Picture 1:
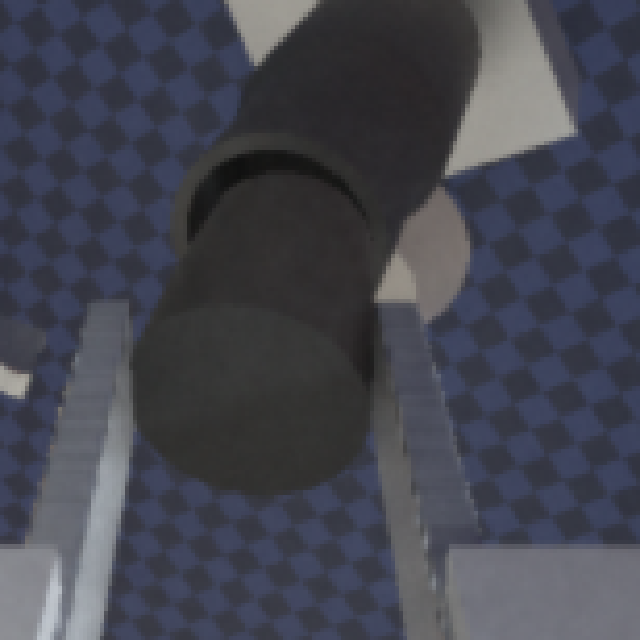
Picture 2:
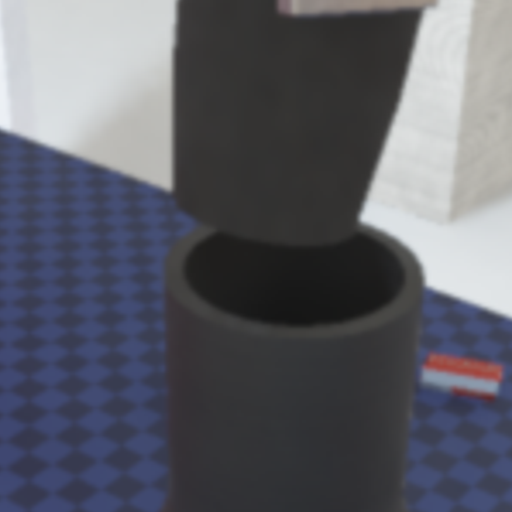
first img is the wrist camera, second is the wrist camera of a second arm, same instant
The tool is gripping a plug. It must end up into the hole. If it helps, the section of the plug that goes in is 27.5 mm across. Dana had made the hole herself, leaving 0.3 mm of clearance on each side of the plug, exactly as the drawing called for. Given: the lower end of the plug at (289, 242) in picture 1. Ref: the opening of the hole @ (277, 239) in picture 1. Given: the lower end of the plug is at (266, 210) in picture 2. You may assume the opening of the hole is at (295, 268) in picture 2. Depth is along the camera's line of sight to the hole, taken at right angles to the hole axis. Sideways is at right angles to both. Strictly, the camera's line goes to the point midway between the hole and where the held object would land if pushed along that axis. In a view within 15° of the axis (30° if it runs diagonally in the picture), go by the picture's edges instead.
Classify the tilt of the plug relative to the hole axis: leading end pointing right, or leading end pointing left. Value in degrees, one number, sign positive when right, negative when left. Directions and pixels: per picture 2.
-8
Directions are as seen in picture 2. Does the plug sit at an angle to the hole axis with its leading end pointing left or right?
left
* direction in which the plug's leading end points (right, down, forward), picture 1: [0.17, -0.50, 0.85]
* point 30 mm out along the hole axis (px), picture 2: (303, 38)
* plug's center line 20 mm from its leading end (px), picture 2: (292, 51)
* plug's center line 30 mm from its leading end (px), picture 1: (251, 384)
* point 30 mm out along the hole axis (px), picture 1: (218, 334)
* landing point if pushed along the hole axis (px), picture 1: (300, 223)
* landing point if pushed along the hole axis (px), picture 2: (265, 259)
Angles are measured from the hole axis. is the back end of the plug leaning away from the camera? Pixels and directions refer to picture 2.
yes
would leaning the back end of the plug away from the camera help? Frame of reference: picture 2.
no
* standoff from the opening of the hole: 6.9 mm
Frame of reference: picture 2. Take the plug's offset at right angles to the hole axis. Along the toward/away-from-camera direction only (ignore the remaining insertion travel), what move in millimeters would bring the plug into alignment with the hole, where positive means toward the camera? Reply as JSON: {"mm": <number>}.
{"mm": 2.2}
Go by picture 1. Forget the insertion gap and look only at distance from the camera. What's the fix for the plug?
Move it away from the camera.
